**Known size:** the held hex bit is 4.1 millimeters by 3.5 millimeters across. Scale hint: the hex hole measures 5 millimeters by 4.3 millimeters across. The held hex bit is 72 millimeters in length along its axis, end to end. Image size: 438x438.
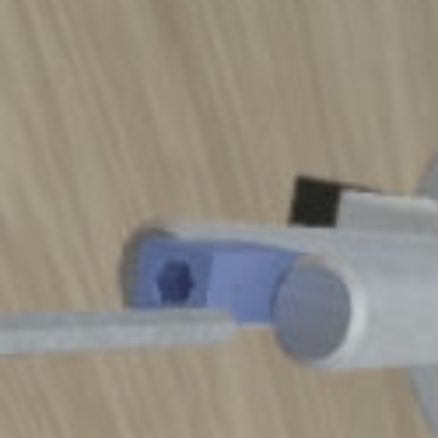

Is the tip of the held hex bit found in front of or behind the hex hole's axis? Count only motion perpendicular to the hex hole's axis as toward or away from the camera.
in front
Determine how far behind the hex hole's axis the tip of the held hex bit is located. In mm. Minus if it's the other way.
-9
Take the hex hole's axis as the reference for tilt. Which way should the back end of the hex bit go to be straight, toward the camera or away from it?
Toward the camera, by 3°.
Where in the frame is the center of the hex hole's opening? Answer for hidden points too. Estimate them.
[172, 282]
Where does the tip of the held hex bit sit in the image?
[223, 326]
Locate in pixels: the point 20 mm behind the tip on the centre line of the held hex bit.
[107, 331]
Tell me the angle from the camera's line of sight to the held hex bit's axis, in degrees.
33
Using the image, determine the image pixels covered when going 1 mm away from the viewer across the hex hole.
8.0
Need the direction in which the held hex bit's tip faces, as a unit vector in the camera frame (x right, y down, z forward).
[0.48, -0.03, 0.87]
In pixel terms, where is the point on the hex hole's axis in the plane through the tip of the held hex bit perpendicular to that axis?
[148, 282]
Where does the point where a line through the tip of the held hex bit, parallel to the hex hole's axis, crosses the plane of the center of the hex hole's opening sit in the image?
[246, 325]
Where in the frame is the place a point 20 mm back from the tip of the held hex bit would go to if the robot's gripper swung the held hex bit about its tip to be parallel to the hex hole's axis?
[117, 332]
